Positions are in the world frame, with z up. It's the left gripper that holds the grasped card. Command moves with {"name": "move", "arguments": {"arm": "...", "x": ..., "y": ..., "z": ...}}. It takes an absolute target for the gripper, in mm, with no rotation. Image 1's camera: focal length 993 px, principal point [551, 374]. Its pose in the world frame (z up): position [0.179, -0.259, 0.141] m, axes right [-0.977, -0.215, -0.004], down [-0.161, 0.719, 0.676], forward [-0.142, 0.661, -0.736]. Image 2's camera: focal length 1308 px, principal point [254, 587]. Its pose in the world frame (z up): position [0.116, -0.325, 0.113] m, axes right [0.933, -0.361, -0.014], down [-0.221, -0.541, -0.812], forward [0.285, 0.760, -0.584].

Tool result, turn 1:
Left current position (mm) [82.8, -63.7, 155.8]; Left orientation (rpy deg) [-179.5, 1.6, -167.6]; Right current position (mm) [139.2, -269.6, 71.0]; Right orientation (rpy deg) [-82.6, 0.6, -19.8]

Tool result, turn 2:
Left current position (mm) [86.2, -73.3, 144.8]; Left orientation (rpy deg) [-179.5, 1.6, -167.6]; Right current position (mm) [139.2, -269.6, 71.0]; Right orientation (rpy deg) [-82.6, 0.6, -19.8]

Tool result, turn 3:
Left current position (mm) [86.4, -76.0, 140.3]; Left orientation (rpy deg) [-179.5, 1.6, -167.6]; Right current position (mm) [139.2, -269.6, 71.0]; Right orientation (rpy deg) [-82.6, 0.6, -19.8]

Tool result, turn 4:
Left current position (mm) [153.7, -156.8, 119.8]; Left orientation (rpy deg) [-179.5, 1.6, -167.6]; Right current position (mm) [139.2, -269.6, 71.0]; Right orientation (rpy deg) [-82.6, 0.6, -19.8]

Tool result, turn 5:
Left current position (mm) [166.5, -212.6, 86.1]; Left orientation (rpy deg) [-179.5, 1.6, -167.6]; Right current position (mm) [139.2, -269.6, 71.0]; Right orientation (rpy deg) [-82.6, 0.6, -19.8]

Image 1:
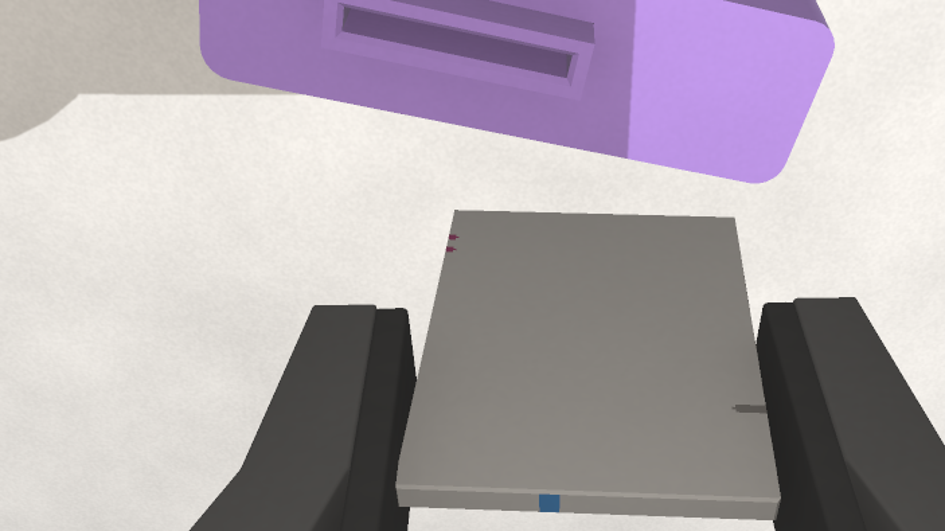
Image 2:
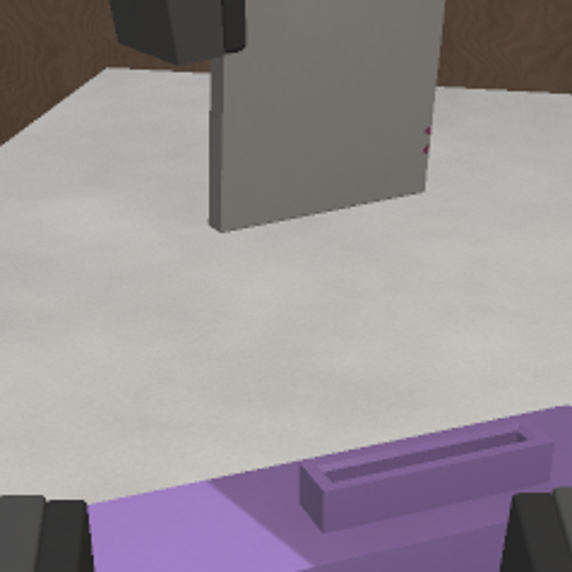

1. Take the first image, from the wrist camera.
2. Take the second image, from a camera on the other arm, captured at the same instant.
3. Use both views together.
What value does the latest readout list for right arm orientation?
[-82.6, 0.6, -19.8]

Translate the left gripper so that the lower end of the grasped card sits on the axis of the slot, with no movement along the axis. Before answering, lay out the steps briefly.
Now at [166.5, -212.6, 86.1]
Move by [14.0, 0.6, 0.0]
x: 166.5 + 14.0 = 180.5
y: -212.6 + 0.6 = -212.0
z: 86.1 + 0.0 = 86.1
=> {"name": "move", "arguments": {"arm": "left", "x": 180.5, "y": -212.0, "z": 86.1}}
